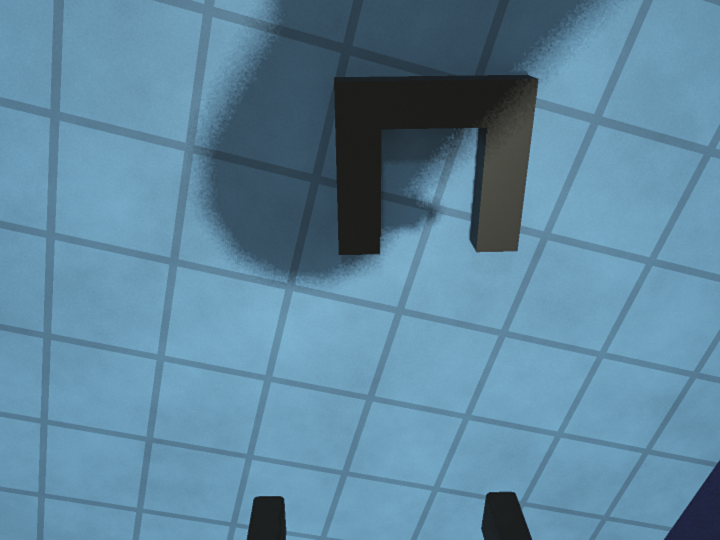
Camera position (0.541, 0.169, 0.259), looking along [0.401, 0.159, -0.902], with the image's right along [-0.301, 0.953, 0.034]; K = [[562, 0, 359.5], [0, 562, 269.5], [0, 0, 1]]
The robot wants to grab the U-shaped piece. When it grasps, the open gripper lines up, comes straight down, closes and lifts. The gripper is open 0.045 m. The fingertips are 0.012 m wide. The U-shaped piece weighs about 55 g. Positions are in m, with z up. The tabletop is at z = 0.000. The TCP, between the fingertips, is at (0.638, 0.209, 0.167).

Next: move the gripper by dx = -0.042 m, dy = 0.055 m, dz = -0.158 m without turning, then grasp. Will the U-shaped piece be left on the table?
No

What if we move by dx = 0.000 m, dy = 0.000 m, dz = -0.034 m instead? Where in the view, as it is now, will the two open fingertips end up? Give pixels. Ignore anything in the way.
(296, 413) and (454, 411)

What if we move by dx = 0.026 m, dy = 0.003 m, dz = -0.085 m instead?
(294, 379) and (411, 378)

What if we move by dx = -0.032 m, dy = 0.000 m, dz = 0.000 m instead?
(324, 405) and (541, 402)

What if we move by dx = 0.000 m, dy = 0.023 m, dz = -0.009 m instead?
(380, 501) and (560, 497)
